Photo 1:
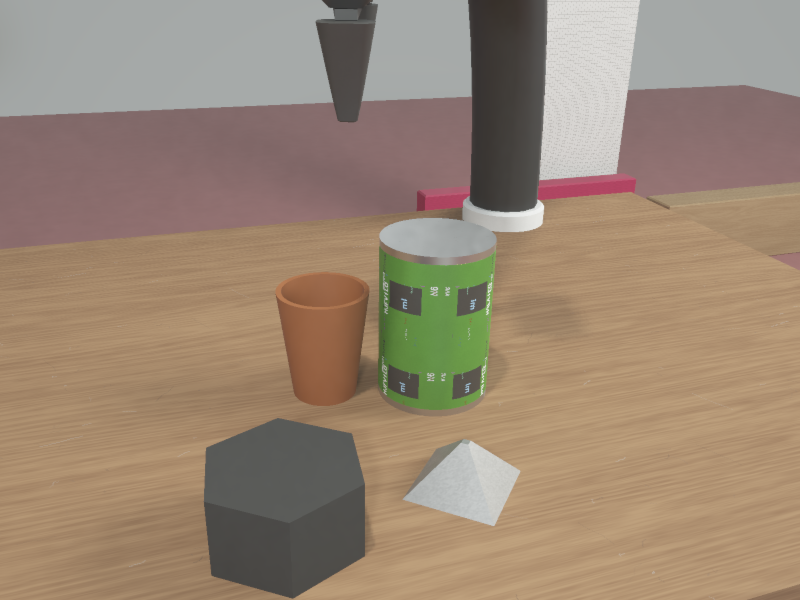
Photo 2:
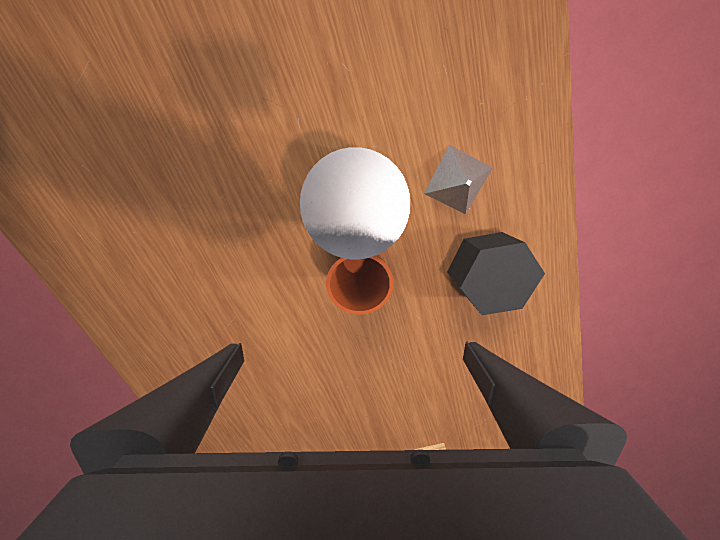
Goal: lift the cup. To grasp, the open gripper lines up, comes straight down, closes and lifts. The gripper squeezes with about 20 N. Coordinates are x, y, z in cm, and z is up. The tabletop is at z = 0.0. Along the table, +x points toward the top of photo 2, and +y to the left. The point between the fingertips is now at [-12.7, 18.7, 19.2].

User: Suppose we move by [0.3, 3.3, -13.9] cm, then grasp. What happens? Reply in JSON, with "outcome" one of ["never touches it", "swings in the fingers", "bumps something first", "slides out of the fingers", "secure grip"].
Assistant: {"outcome": "bumps something first"}

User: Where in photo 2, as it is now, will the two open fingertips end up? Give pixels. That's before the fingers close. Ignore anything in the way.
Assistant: [263, 254] and [373, 254]

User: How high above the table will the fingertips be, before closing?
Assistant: 5.3 cm

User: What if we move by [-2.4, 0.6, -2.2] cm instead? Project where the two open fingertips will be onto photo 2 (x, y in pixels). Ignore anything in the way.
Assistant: [253, 361] and [432, 360]

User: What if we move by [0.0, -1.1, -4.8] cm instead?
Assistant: [289, 302] and [452, 302]

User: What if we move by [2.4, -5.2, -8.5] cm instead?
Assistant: [355, 247] and [495, 248]

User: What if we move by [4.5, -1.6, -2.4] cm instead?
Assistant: [280, 243] and [490, 243]

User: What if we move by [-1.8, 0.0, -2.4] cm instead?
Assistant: [264, 350] and [443, 348]

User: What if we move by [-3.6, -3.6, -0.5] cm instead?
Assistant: [326, 401] and [517, 399]

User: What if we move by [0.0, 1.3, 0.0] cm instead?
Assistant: [215, 352] and [436, 350]

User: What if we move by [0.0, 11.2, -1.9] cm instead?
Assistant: [38, 331] and [237, 330]
